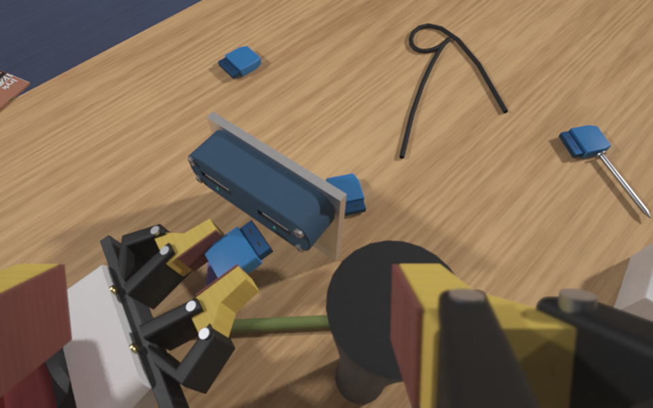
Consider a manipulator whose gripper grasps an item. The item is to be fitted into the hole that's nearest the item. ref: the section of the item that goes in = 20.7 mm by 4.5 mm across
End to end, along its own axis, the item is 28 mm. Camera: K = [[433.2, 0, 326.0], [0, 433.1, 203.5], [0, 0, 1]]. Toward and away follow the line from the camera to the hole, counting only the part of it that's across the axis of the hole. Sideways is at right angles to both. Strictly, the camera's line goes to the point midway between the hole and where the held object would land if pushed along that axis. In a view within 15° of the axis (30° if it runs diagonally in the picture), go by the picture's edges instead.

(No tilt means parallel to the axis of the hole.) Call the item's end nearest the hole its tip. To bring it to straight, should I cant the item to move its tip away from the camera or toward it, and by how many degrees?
Tip away from the camera, 18.5°

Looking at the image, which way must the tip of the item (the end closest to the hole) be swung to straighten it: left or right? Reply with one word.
left
